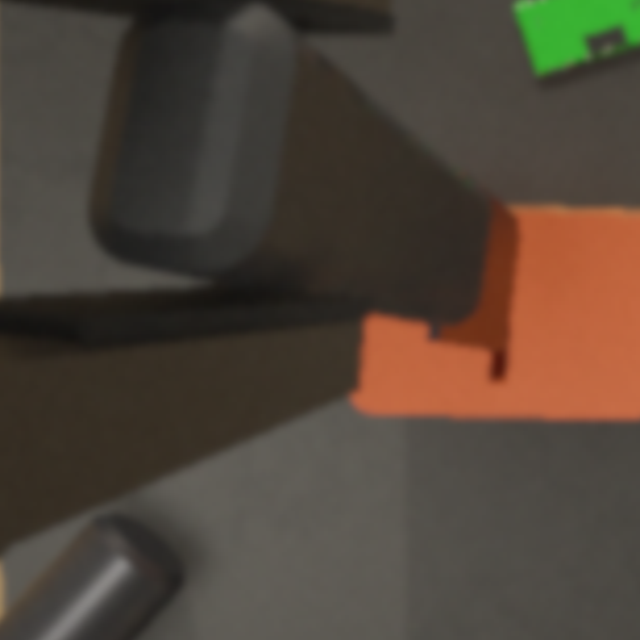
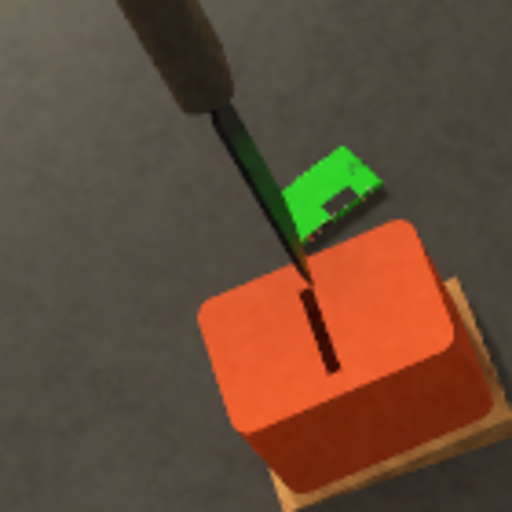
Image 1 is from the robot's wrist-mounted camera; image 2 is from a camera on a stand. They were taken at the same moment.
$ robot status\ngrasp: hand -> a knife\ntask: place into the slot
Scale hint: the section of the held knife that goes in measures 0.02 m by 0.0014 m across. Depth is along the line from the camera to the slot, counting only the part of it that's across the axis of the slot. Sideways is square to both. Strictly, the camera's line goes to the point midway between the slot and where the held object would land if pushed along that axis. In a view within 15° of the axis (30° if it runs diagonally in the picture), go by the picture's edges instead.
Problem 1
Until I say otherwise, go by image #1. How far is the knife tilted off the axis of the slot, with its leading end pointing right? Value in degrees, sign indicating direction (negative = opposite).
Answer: -2
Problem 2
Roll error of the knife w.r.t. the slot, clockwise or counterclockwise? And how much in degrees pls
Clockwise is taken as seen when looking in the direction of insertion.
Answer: Clockwise, 2°
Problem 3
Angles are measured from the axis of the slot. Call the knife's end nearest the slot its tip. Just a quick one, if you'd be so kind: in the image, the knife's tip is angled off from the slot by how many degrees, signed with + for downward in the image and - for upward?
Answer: +4°
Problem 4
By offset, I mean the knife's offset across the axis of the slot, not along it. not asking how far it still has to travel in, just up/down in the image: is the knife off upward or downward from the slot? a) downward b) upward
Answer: b
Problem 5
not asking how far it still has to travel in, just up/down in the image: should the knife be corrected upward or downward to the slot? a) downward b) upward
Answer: a
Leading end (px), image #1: (512, 287)
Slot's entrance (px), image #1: (502, 317)
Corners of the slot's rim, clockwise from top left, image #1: (497, 252), (516, 252), (506, 384), (487, 383)
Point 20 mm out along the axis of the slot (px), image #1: (479, 320)
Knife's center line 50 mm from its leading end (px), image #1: (458, 260)
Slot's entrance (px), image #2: (319, 330)
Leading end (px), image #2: (303, 255)
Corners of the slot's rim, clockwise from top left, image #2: (298, 291), (311, 286), (341, 370), (328, 376)
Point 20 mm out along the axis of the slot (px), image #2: (290, 289)
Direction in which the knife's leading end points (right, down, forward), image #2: [0.17, 0.47, 0.87]
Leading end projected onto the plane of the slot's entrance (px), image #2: (334, 301)
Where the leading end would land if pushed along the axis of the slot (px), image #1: (534, 287)
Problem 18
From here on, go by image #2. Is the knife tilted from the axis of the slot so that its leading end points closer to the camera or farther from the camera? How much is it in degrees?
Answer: Closer, 3°
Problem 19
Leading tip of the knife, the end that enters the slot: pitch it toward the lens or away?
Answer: Away
